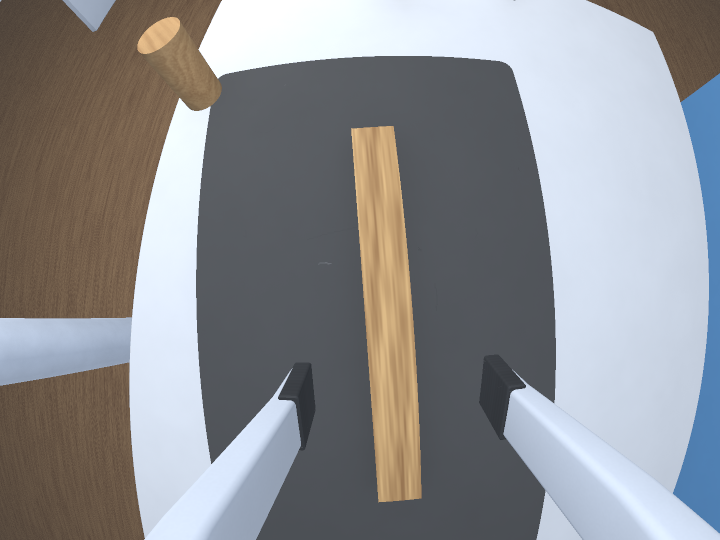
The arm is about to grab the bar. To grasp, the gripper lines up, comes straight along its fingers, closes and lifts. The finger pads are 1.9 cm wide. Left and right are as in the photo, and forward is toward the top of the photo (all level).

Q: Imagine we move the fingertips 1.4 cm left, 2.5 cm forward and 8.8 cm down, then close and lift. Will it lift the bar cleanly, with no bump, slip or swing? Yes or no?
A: Yes

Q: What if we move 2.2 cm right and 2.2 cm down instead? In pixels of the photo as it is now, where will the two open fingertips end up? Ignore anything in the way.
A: (369, 376) and (508, 367)

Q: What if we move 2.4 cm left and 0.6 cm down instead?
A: (258, 381) and (419, 380)

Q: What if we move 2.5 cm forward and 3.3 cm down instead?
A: (324, 320) and (460, 315)

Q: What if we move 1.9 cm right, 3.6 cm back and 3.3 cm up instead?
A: (360, 514) and (551, 490)

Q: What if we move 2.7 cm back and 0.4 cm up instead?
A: (313, 454) and (479, 446)

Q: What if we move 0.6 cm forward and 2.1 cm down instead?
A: (321, 364) and (467, 358)

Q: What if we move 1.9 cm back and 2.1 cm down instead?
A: (322, 417) and (465, 411)

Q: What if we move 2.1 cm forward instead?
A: (313, 333) and (482, 327)
